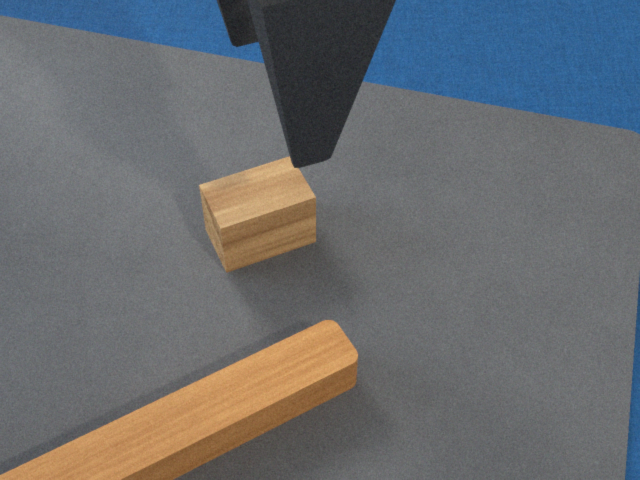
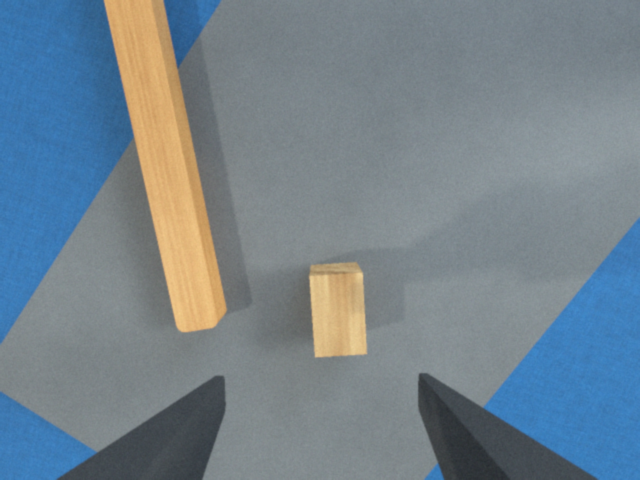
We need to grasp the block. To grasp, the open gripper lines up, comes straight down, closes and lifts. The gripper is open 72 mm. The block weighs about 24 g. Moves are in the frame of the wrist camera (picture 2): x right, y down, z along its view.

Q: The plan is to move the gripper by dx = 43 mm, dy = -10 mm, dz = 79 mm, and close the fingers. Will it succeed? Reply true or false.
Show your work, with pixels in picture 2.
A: Open fingertips: [333, 319] and [454, 318]
Their height above the table: 12 mm
Way in: a finger hits the block at [334, 340].
Answer: false

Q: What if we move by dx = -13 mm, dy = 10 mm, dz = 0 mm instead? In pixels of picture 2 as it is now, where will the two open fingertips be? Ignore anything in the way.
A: [191, 419] and [384, 417]

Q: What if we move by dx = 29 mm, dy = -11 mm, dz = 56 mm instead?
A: [307, 326] and [443, 325]

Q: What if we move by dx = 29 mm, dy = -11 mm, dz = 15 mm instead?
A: [304, 350] and [477, 348]
